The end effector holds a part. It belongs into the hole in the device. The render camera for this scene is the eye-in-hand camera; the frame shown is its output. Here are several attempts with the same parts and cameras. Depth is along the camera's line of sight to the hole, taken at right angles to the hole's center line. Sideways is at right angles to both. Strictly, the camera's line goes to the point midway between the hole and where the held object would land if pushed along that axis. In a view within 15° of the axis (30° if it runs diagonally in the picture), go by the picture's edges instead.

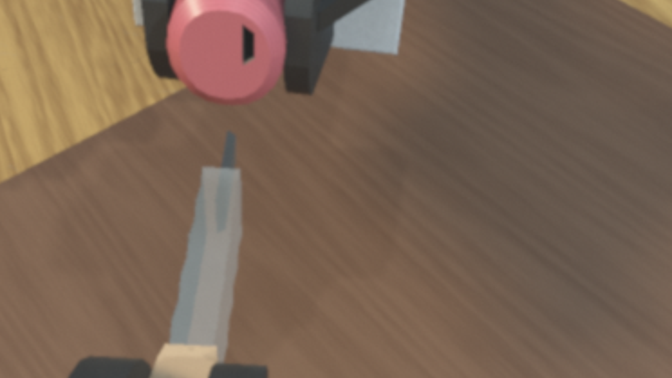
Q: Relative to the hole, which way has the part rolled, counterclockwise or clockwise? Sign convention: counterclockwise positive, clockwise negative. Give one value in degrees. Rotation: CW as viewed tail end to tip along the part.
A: 0.0
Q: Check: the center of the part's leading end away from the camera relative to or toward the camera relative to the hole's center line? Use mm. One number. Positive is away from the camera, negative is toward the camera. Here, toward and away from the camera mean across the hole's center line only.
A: 0.0
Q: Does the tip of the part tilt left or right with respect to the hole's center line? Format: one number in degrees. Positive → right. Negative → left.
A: 0.0
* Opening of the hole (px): (248, 45)

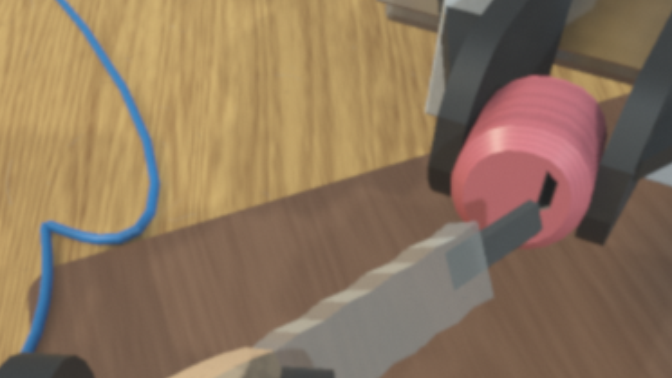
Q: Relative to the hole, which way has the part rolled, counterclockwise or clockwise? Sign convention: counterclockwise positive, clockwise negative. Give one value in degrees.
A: 31.2
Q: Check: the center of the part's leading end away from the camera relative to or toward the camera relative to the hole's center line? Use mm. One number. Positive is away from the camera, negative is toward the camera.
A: -2.1
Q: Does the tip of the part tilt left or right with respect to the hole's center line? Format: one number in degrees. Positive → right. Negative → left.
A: 24.4
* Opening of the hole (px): (547, 193)

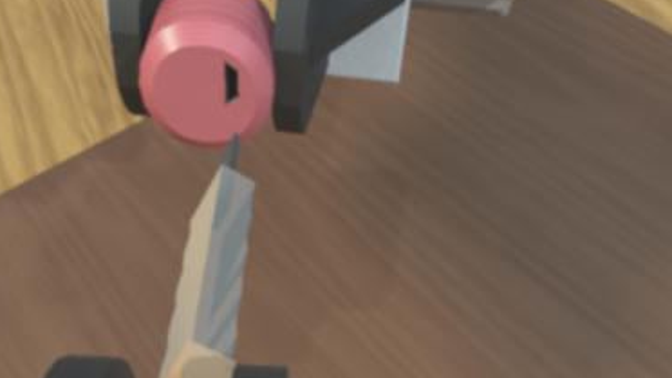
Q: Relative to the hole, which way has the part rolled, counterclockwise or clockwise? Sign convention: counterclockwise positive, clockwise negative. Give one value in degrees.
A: -28.3
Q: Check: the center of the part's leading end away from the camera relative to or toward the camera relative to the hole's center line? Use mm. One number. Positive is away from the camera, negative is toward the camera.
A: 2.9
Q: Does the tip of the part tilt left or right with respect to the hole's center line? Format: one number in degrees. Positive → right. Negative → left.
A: 0.3
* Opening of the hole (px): (231, 84)

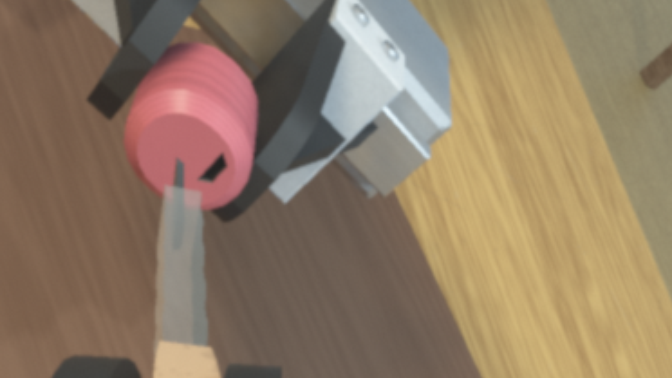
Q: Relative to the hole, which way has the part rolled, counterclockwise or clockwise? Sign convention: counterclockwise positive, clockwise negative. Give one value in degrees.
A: 29.2
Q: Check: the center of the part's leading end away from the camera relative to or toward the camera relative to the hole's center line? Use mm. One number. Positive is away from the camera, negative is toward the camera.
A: -2.4
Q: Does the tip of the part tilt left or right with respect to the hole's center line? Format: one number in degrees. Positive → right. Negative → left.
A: -6.3
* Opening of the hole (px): (214, 170)

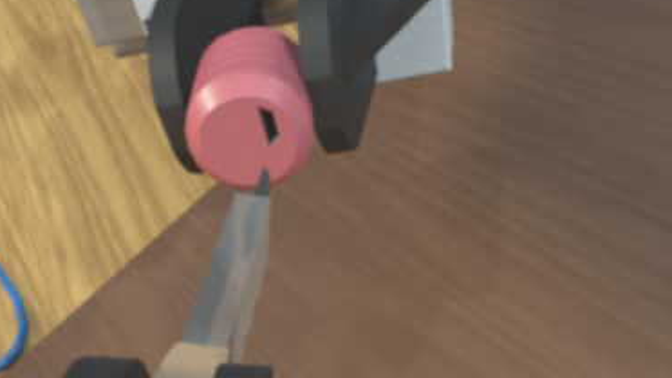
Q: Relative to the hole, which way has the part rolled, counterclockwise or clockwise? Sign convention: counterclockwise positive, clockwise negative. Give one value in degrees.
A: -17.6
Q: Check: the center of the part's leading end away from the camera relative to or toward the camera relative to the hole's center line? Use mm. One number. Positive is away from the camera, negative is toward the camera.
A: 2.5
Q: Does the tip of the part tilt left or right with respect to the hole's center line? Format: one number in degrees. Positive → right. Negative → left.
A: 5.3
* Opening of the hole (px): (269, 125)

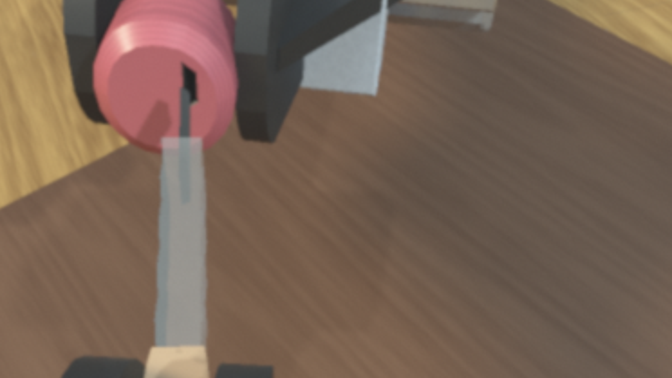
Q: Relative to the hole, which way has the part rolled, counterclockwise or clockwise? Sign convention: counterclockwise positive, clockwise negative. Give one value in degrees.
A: 0.0
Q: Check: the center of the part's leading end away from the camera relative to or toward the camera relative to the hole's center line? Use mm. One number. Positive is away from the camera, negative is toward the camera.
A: -0.1
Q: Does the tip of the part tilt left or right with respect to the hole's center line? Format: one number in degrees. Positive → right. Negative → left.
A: -8.5
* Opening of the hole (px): (190, 87)

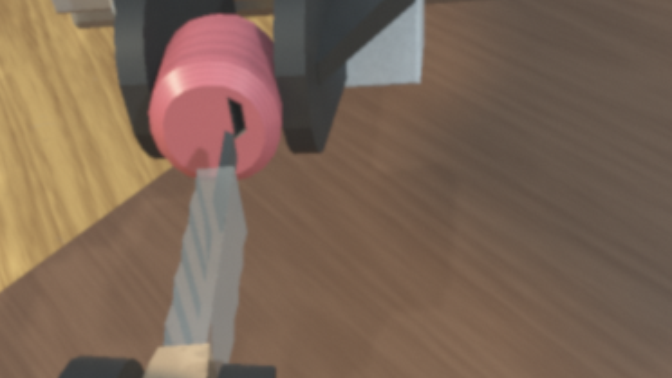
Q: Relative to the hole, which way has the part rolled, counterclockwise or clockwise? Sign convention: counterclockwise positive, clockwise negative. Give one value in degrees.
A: 0.0
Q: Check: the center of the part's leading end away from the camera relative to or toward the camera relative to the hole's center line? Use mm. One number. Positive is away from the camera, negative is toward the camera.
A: -0.2
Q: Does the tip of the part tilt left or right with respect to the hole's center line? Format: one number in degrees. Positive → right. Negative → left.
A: -0.1
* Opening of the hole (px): (237, 118)

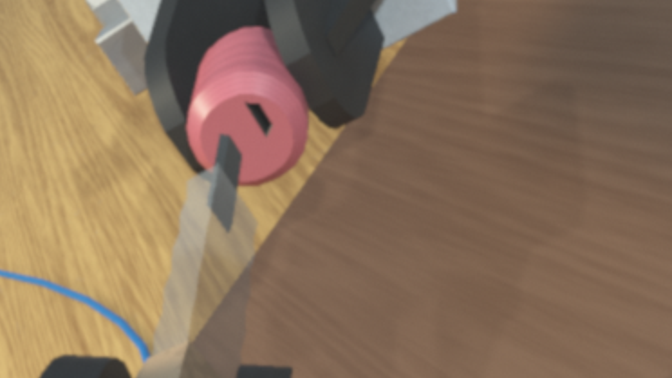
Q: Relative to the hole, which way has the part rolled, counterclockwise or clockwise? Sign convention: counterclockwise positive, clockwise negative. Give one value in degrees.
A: -1.0
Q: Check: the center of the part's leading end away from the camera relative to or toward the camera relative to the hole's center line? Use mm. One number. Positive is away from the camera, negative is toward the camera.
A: -3.1
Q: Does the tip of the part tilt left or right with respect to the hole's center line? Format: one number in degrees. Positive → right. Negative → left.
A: 0.0
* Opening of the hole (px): (260, 117)
